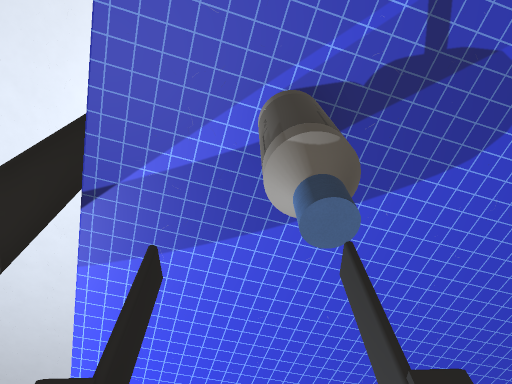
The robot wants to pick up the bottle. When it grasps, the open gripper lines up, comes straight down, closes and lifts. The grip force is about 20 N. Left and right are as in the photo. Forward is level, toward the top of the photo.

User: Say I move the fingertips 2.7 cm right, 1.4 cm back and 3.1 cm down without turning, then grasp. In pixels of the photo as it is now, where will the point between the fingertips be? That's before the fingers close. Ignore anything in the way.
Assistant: (303, 240)

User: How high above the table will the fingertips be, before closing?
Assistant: 14.6 cm

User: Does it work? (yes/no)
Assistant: no
